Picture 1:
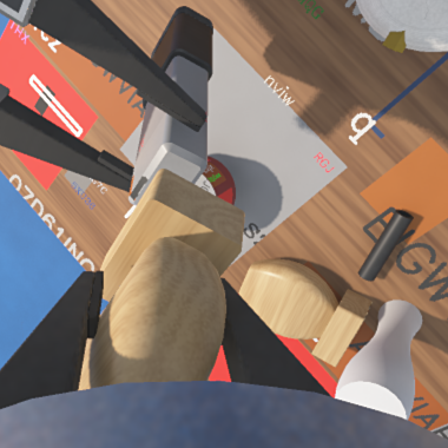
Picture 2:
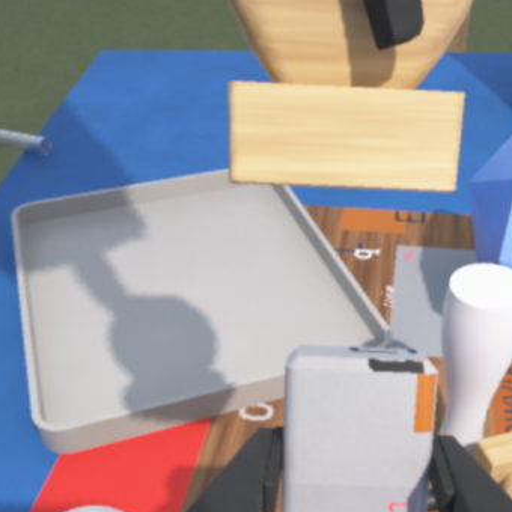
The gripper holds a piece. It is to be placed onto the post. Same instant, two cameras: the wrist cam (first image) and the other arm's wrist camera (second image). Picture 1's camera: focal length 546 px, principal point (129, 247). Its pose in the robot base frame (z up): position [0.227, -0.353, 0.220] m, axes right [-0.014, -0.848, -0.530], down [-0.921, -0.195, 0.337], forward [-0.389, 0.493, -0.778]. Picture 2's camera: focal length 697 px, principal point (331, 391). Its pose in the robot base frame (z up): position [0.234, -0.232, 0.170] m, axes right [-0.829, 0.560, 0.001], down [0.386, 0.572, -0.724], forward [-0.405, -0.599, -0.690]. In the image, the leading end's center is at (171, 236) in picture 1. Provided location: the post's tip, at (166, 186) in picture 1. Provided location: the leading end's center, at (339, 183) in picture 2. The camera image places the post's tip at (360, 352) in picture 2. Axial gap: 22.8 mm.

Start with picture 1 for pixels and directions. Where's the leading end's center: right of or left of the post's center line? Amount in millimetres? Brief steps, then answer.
Leading end at (171, 236), post at (166, 186)
Gap along the axis ≈ 22.8 mm
Pushed straight on, it lands at (176, 175)
Its miss has a component of 9.1 px right
Scale that way ≈ 4.15 px/mm
Offset = 9.1 / 4.15 = 2.2 mm
=> 2.2 mm right
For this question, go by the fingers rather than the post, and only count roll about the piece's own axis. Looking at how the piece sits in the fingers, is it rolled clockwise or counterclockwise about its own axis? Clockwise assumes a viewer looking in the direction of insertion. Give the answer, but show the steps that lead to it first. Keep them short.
Across its leading end, its midline runs from (130, 215) to (211, 258)
Square in the fingers, that would run from (126, 229) to (217, 244)
So it's rolled about 23° clockwise
=> clockwise
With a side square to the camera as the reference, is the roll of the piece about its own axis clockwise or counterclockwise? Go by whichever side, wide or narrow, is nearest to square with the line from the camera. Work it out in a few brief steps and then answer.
Across its leading end, its midline runs from (130, 215) to (211, 258)
Square to the camera, that would run from (126, 225) to (216, 248)
So it's rolled about 16° clockwise
=> clockwise
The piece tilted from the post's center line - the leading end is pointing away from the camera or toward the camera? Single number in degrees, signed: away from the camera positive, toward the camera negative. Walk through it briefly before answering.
Leading end at (171, 236)
30 mm back along its center line: (142, 344)
If it were straight, that would be at (161, 353)
The difference has a component of 6.0 px toward the camera
At about 3.71 px/mm, that's 6.0 / 3.71 = 1.6 mm
Its rear end leans asin(1.6 / 30) = 3° that way, so its leading end points away from the camera
=> 3
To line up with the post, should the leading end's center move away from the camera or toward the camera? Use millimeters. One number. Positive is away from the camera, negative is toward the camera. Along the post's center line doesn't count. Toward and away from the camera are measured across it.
3.4
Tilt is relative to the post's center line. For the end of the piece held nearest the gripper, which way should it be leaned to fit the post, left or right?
right
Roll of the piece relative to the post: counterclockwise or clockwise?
counterclockwise
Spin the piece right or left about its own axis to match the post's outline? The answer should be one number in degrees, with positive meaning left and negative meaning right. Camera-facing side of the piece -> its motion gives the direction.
-2
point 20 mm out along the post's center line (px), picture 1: (160, 239)
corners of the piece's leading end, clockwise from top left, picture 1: (161, 165), (248, 212), (179, 297), (103, 258)
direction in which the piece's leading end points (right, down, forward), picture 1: [0.22, -0.61, 0.76]
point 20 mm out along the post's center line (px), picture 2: (368, 205)
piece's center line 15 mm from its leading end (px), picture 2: (345, 60)
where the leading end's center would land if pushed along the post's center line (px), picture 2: (332, 350)
